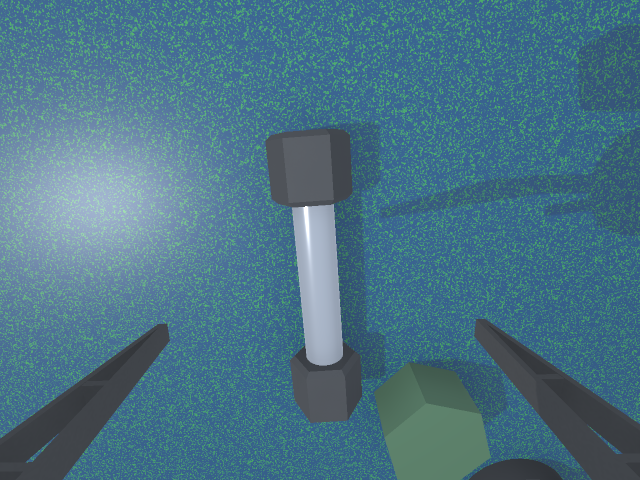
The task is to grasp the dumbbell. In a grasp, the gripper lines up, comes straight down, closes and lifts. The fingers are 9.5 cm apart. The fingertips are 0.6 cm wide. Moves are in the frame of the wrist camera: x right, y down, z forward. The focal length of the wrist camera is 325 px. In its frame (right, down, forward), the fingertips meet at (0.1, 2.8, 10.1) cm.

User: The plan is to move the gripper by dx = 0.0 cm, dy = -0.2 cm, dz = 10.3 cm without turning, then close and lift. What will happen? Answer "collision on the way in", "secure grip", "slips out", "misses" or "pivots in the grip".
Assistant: secure grip
